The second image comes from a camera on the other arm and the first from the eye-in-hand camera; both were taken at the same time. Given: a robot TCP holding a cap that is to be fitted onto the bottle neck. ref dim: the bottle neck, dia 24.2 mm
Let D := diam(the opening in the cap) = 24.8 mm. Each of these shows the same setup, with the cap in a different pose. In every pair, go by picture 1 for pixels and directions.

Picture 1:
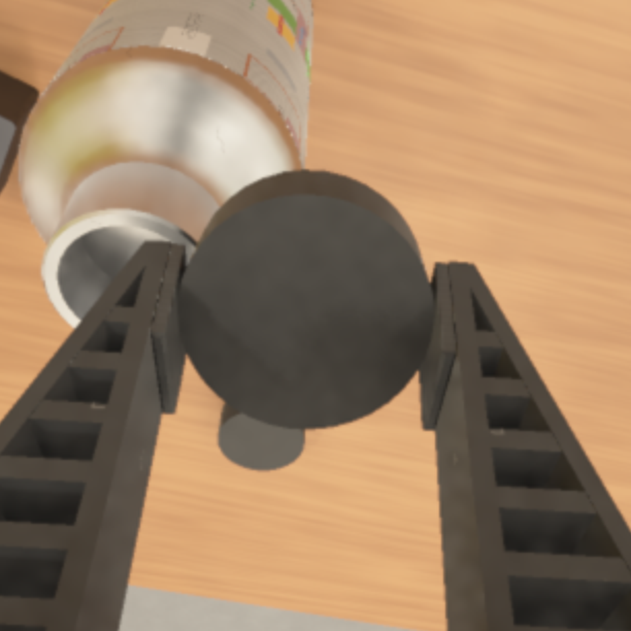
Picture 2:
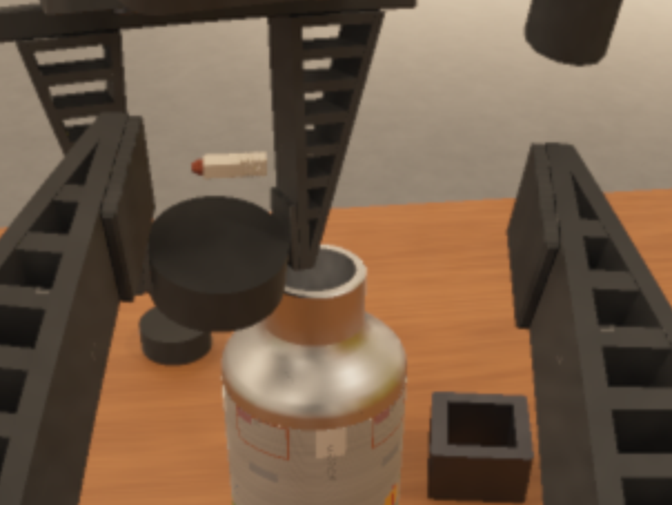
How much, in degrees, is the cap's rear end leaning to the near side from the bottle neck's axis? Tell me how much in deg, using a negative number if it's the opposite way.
14

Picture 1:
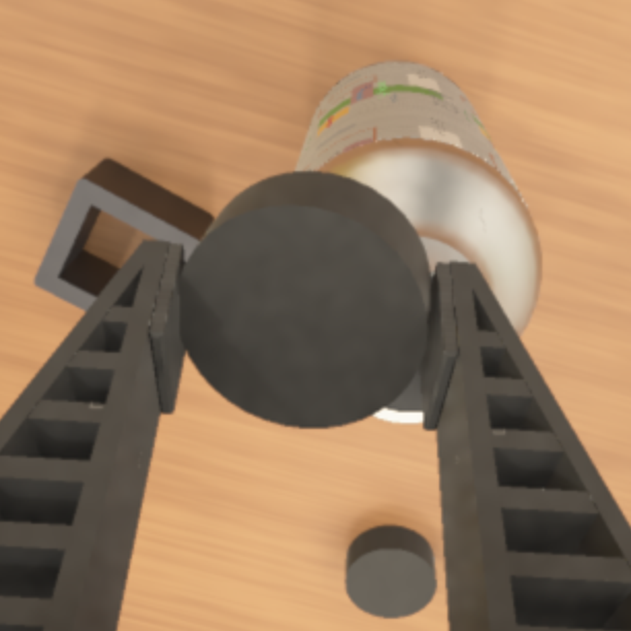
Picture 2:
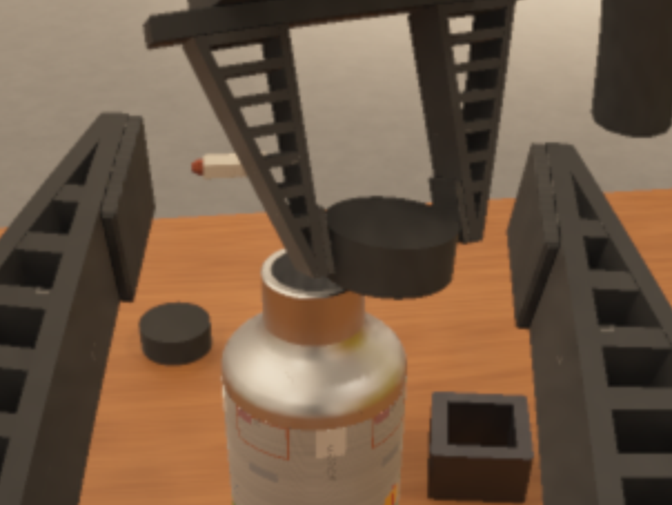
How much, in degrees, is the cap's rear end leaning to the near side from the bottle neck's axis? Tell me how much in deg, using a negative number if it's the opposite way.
-3

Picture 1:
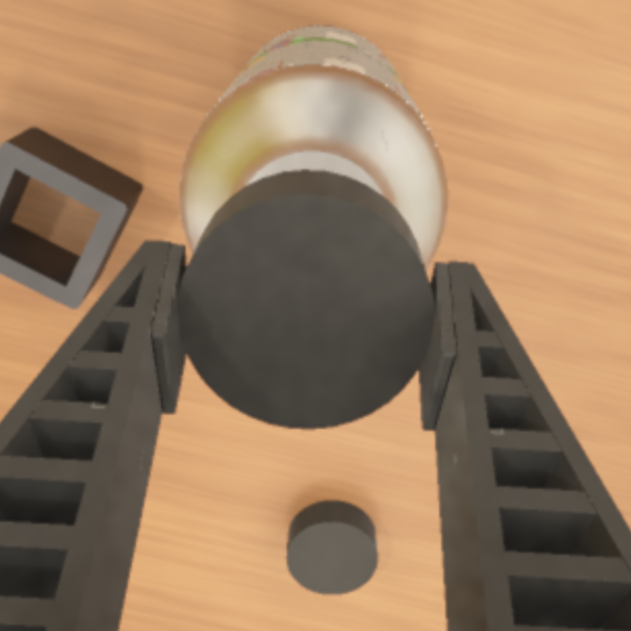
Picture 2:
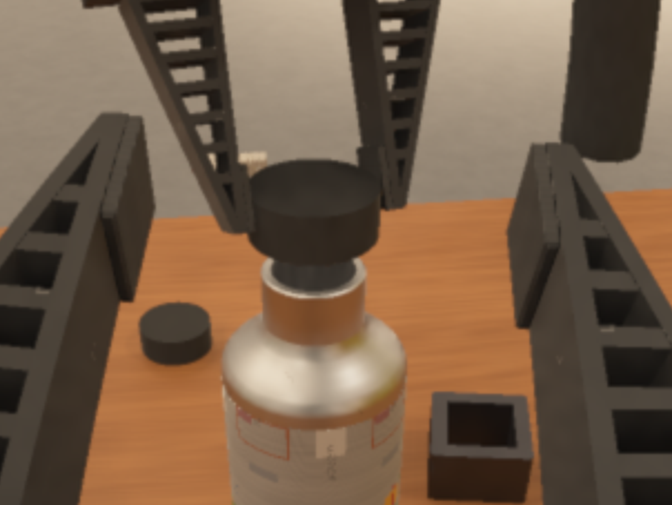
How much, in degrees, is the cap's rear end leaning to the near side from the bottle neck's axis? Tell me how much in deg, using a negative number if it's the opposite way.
0
